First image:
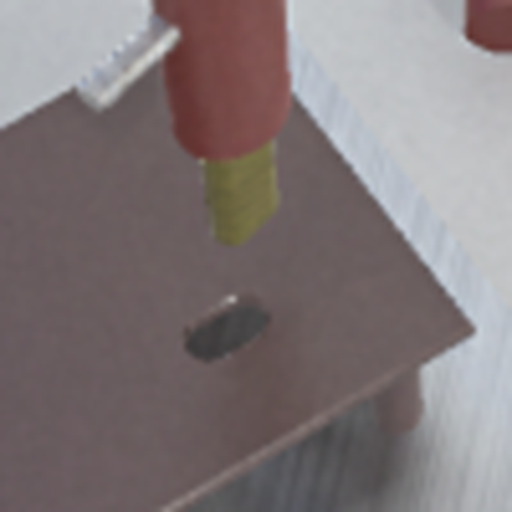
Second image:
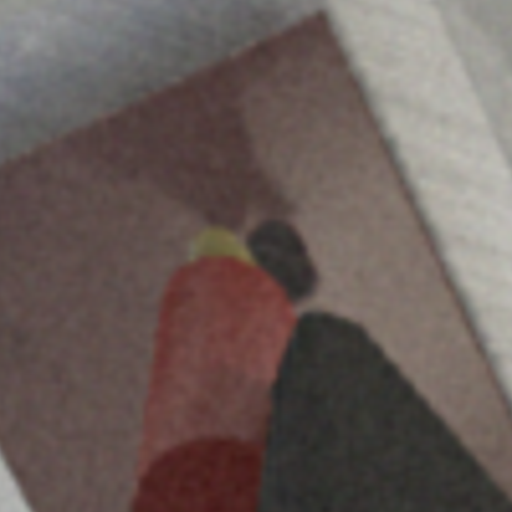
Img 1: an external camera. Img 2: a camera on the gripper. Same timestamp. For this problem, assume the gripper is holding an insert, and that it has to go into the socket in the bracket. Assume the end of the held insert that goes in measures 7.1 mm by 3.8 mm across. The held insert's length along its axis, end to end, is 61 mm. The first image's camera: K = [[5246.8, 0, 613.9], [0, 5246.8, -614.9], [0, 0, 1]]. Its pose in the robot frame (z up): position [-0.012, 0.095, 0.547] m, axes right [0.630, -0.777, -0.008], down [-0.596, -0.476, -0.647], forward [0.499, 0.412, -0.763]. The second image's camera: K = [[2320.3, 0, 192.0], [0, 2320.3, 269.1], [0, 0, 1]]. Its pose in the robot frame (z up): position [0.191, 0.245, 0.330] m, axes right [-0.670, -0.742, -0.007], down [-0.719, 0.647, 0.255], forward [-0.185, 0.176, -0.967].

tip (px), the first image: (244, 216)
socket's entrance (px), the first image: (227, 327)
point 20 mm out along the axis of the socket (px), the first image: (212, 209)
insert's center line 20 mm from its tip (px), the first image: (229, 93)
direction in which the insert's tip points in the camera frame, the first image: [0.01, 0.65, 0.76]
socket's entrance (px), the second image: (282, 264)
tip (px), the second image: (227, 263)
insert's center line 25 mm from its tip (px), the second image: (230, 353)
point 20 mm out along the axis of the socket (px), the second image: (289, 329)
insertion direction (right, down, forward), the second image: [0.01, -0.26, 0.97]
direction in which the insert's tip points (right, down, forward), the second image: [0.01, -0.26, 0.97]
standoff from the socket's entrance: 10.3 mm
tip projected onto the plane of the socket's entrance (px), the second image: (226, 233)
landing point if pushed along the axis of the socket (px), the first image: (251, 277)
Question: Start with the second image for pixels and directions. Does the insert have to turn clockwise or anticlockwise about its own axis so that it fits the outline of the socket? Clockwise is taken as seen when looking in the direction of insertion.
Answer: clockwise
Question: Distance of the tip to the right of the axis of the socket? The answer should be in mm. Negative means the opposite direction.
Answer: -4.7
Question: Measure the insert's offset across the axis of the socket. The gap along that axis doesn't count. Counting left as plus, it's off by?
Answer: 4.7 mm
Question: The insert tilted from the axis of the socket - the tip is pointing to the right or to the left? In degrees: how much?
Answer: 0 deg
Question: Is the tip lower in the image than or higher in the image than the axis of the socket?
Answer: higher
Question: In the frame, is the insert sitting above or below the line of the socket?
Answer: Above
